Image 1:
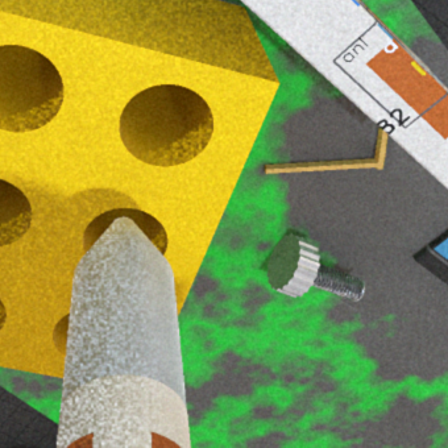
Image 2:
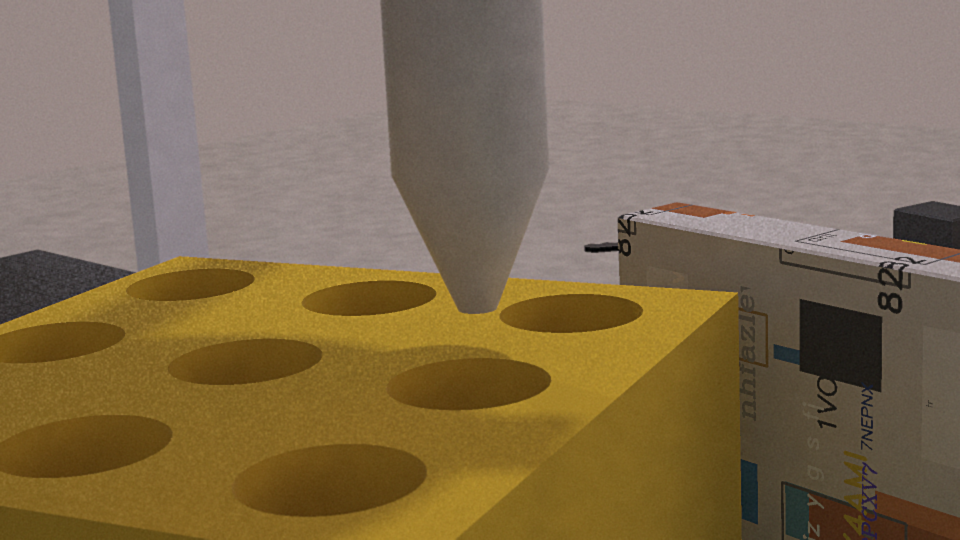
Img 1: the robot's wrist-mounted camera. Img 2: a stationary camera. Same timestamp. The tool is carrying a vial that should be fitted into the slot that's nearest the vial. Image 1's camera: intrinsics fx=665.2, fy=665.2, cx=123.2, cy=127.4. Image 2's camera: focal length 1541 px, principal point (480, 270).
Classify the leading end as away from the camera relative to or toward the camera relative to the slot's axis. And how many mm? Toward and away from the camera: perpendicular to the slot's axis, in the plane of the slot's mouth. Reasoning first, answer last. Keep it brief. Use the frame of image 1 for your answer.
Image 1: leading end at (123, 226), slot at (125, 242)
Image 2: leading end at (477, 309), slot at (468, 382)
Let g be the gap along the axis, d the offset away from image 1's camera, and s the offset to the right in image 1
s ≈ -0.5 mm
In image 1 it looks -4.6 mm out along the axis: 0.64 g + 0.77 d = -4.6
In image 2 it looks 12.1 mm out along the axis: 0.95 g - 0.3 d - 0.06 s = 12.1
Solving: g = 8.6 mm, d = -13.1 mm
Answer: 13.1 mm toward
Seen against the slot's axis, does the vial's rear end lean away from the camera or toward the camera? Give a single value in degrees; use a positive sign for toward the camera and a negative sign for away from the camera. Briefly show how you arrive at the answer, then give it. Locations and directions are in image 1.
Leading end at (123, 226)
50 mm back along its center line: (123, 362)
If it were straight, that would be at (123, 366)
The difference has a component of 3.5 px toward the camera
At about 3.11 px/mm, that's 3.5 / 3.11 = 1.1 mm
Its rear end leans asin(1.1 / 50) = 1° that way, so its leading end points away from the camera
Answer: 1
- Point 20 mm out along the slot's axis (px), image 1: (125, 288)
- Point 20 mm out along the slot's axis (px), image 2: (461, 261)
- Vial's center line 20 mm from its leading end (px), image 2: (471, 190)
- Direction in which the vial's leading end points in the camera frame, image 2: [0.05, 0.97, 0.22]
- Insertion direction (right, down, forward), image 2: [0.05, 0.97, 0.24]
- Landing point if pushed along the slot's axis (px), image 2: (480, 358)
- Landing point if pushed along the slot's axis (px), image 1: (123, 208)
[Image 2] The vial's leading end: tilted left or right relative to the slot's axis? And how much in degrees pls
0°
